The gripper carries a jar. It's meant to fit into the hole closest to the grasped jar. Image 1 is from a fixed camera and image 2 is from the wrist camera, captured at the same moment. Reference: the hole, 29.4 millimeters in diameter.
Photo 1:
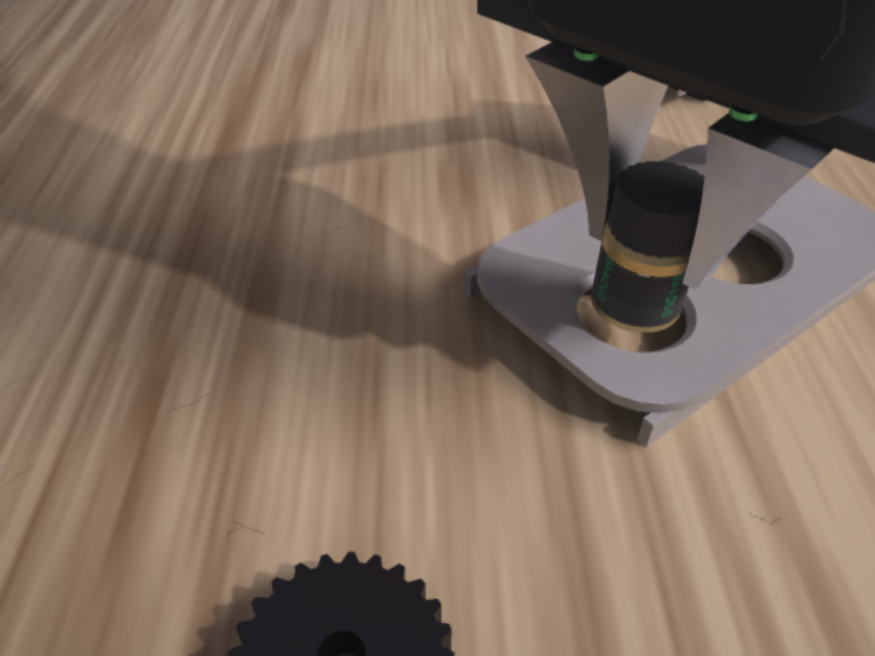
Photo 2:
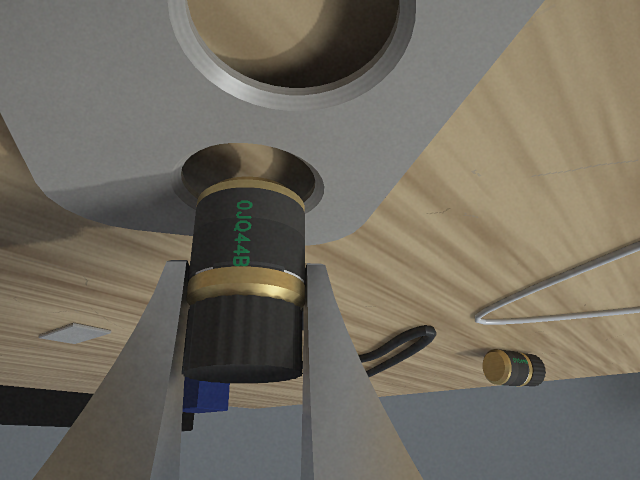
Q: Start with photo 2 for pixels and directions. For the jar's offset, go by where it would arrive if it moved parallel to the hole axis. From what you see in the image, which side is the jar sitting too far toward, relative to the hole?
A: The right

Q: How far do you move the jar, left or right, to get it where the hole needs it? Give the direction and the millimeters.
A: 0.8 mm left

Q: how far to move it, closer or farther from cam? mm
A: closer, 1.3 mm
